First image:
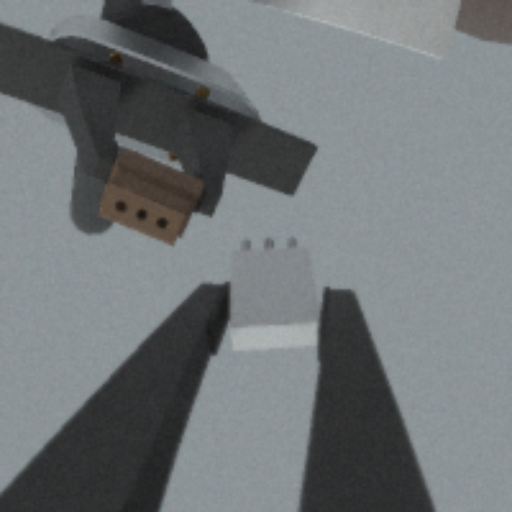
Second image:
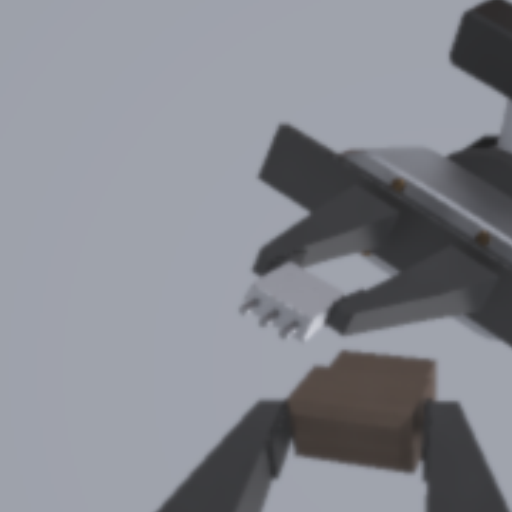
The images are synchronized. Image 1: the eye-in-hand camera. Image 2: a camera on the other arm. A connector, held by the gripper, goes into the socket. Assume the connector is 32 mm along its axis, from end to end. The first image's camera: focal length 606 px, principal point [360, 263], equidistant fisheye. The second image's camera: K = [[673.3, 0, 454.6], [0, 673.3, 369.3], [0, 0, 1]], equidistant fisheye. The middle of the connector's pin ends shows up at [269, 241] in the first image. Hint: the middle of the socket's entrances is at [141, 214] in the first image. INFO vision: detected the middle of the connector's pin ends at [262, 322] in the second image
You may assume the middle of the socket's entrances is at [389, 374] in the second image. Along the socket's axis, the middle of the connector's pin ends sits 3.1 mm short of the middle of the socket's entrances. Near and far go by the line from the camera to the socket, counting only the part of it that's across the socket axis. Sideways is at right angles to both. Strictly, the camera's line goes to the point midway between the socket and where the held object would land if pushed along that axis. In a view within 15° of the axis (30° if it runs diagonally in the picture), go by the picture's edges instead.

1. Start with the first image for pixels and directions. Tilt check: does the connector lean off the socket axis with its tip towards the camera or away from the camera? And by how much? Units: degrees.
9.2° towards
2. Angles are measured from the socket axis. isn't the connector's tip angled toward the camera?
yes
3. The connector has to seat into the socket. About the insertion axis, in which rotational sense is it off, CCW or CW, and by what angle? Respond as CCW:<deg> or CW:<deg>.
CCW:27.4
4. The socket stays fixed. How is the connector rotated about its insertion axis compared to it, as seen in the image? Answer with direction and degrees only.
counterclockwise 27.4 degrees
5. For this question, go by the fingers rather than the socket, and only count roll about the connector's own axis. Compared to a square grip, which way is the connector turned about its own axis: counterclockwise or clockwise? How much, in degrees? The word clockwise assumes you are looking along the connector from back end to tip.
0.9° clockwise
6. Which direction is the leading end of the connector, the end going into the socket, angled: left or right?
left
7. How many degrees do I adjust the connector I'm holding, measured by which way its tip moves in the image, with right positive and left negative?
2.9°
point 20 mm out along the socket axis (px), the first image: [125, 250]
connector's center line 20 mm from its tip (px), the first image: [273, 296]
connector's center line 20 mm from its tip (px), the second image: [296, 298]
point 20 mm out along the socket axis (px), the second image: [417, 331]
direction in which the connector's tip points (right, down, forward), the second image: [-0.14, 0.34, -0.93]
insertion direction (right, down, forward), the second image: [-0.22, 0.47, -0.86]
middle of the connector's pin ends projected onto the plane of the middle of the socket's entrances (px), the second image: [255, 328]
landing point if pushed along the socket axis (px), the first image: [268, 236]
